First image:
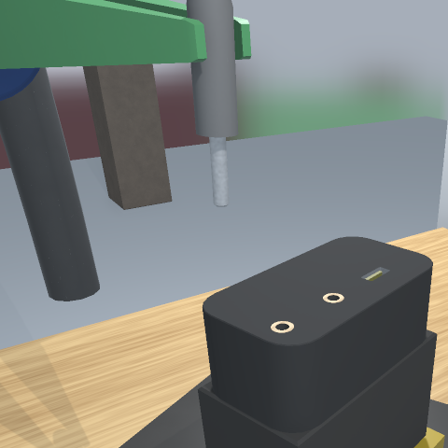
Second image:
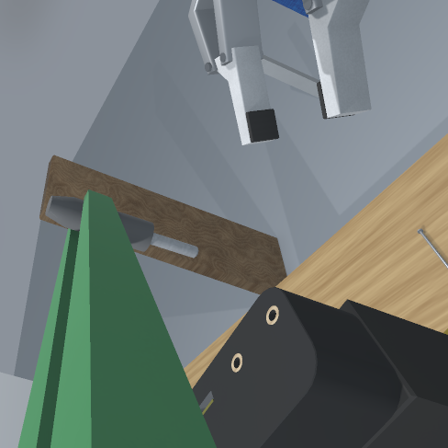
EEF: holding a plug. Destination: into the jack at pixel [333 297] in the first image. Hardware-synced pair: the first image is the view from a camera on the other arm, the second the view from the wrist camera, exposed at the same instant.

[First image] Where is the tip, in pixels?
(221, 205)
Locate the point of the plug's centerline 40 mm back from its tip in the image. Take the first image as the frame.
(211, 31)
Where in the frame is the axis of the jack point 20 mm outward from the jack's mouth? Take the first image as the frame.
(333, 243)
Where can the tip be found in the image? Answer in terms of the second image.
(196, 252)
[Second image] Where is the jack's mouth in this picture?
(236, 362)
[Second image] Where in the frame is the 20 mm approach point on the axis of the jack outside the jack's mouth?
(192, 348)
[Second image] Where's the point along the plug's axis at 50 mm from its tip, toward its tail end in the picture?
(55, 207)
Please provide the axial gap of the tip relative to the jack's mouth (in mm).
42.2 mm
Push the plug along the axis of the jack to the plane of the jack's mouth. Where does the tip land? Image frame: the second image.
(301, 289)
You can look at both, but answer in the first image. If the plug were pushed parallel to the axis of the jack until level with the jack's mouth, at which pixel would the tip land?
(235, 343)
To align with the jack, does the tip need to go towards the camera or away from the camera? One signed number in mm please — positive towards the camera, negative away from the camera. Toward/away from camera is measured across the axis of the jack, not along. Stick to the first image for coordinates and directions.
-27.3
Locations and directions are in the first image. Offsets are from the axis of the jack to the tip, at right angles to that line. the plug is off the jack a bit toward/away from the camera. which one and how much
toward, 27.3 mm
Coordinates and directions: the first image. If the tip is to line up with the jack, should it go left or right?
Right
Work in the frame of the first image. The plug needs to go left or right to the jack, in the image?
Right
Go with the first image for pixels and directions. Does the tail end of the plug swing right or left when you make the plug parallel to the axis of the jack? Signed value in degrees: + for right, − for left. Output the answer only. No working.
-2
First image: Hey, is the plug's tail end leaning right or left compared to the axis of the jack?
Right
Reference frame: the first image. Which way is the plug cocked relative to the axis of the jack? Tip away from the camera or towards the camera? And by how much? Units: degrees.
Towards, 1 degree
